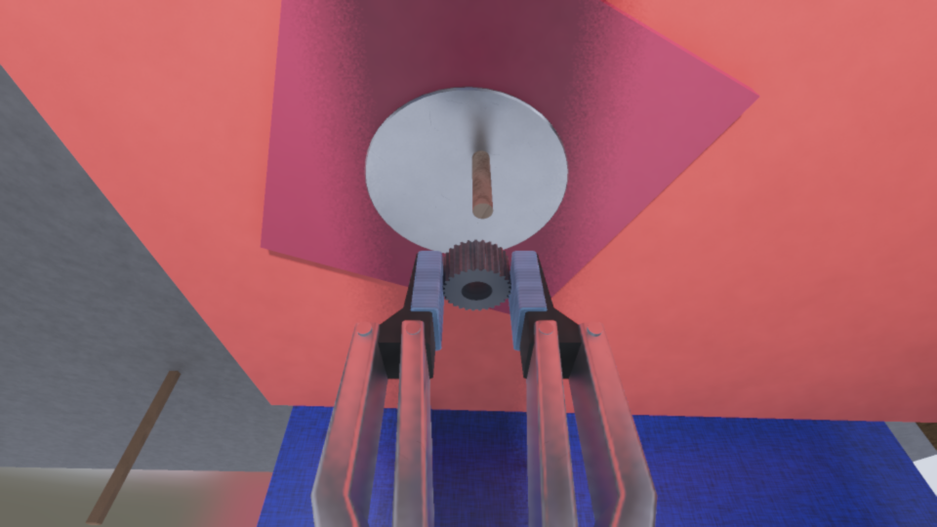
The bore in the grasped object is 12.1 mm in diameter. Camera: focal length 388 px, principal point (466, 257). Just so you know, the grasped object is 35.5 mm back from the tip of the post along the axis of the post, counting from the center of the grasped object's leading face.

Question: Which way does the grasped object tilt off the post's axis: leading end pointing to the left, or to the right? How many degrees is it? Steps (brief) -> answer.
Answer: Leading end at (475, 262)
10 mm back along its center line: (476, 281)
If it were straight, that would be at (475, 281)
The difference has a component of 0.5 px to the right
At about 2.52 px/mm, that's 0.5 / 2.52 = 0.2 mm
Its rear end leans asin(0.2 / 10) = 1° that way, so its leading end points to the left
=> Left, 1 degree

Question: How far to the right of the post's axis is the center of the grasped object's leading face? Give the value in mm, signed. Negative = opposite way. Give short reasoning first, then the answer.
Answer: Leading end at (475, 262), post at (482, 211)
Gap along the axis ≈ 35.5 mm
Pushed straight on, it lands at (474, 206)
Its miss has a component of 8.0 px to the left
Scale that way ≈ 2.09 px/mm
Offset = 8.0 / 2.09 = 3.8 mm
=> -3.8

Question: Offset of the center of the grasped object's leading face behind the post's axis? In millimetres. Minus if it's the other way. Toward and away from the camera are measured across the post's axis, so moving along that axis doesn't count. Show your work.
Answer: Leading end at (475, 262), post at (482, 211)
Gap along the axis ≈ 35.5 mm
Pushed straight on, it lands at (474, 206)
Its miss has a component of 5.1 px toward the viewer
Scale that way ≈ 1.6 px/mm
Offset = 5.1 / 1.6 = 3.2 mm
=> -3.2

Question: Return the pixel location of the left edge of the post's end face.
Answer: (472, 211)

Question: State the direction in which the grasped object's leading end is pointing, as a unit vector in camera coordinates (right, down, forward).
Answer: [-0.02, -0.75, 0.67]
